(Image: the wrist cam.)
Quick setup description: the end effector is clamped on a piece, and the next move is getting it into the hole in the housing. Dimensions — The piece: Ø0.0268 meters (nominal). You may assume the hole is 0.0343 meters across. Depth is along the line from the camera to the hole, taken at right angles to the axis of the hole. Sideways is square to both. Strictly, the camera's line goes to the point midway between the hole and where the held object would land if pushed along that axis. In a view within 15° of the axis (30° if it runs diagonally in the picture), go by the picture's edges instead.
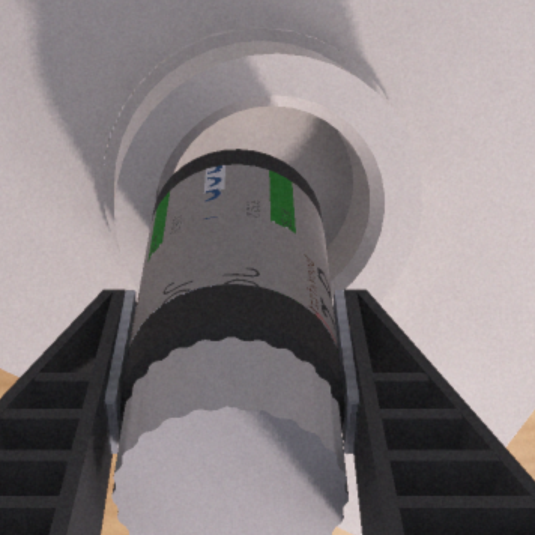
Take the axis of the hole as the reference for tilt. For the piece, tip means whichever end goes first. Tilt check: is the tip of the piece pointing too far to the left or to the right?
right

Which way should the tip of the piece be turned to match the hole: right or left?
Left

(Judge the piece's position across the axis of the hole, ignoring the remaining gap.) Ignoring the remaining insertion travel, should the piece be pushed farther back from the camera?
Yes.

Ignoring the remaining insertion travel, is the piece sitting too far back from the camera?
No.

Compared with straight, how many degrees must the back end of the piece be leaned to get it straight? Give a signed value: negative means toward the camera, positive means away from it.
-8°

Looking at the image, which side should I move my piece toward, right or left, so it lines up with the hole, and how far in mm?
Right, 5.5 mm
